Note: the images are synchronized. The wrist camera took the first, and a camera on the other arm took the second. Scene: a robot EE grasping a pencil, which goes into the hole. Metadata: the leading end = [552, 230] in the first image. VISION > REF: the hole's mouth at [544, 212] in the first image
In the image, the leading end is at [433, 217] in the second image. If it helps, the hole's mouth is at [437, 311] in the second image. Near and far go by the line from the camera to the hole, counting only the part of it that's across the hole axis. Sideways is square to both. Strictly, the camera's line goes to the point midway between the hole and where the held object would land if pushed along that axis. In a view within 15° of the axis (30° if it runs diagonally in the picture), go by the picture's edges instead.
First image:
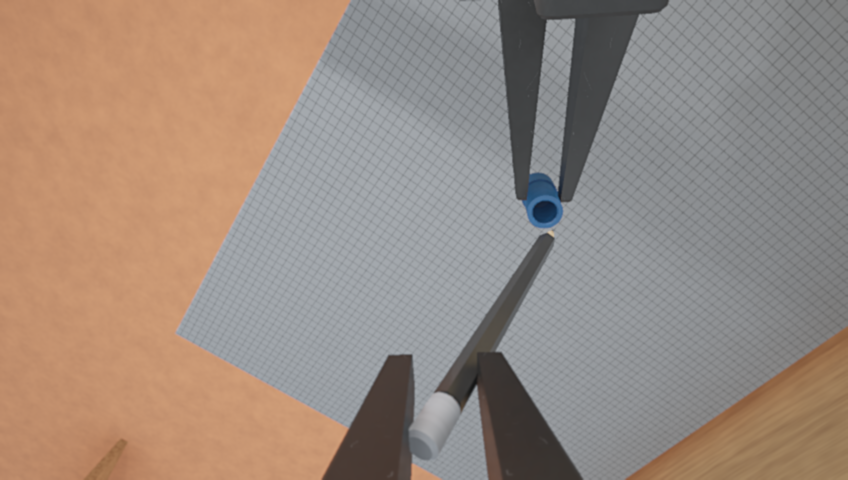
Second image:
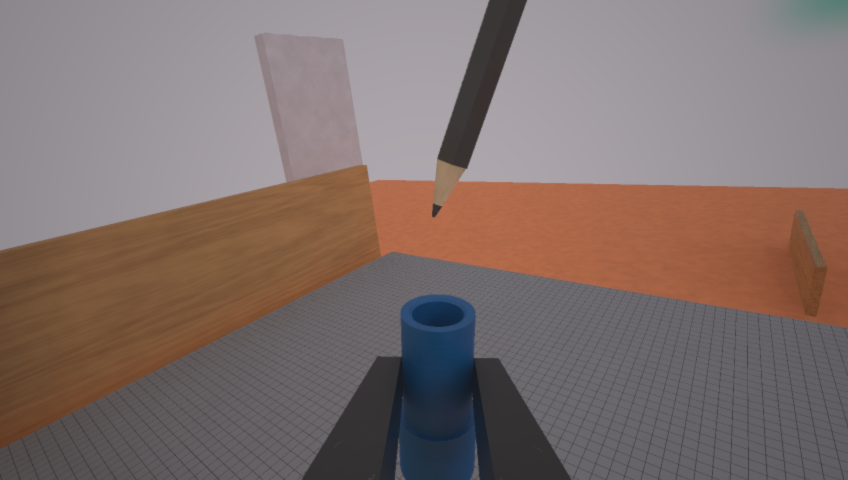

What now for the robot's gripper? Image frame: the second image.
Tilt the pencil's rear end 18° to the left, pivoting on its leading end. Then guide it straight in.
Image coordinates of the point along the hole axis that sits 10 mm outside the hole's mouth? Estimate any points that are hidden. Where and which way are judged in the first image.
[546, 218]
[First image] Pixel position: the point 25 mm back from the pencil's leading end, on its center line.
[541, 249]
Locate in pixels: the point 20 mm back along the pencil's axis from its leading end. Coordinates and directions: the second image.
[460, 137]
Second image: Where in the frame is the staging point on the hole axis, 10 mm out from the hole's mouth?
[438, 276]
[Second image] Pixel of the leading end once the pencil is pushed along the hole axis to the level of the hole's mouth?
[433, 308]
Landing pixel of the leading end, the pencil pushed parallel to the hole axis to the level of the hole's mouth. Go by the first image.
[546, 214]
